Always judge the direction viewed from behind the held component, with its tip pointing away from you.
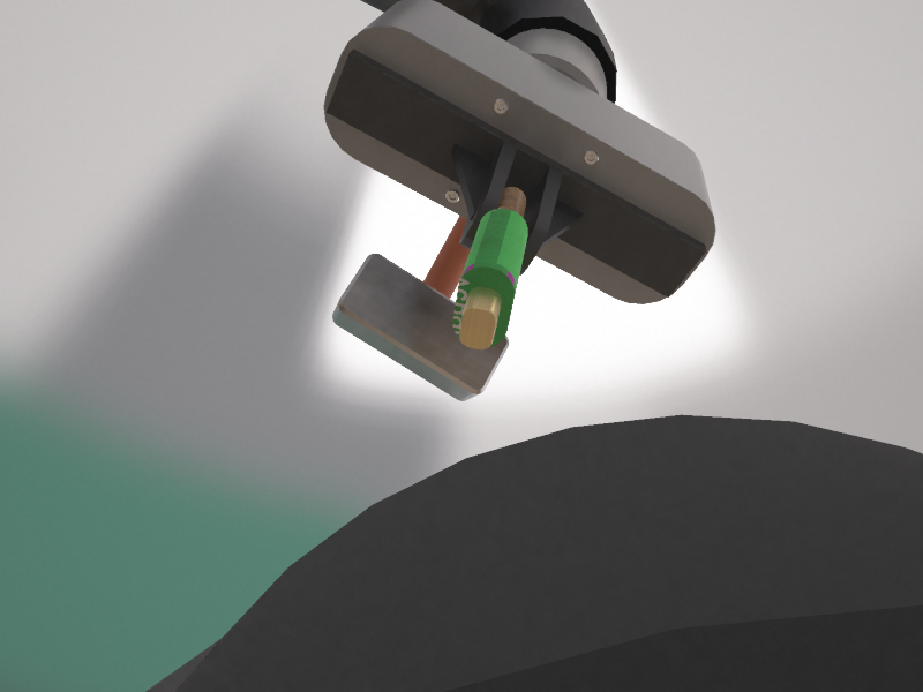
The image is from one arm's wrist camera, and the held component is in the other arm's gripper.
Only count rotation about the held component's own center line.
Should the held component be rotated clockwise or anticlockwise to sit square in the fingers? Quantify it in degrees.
Anticlockwise, 19°
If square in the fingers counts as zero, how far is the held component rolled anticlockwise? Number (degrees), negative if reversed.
-19
